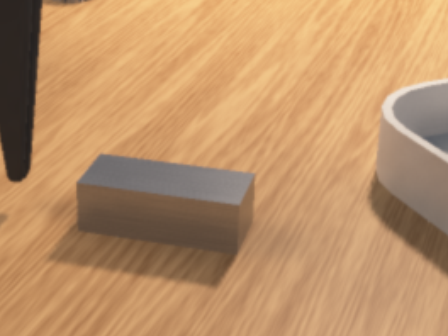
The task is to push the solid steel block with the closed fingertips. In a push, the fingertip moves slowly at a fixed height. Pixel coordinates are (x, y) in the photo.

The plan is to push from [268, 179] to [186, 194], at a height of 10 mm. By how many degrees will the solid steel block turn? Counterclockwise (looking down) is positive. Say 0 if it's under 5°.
-16
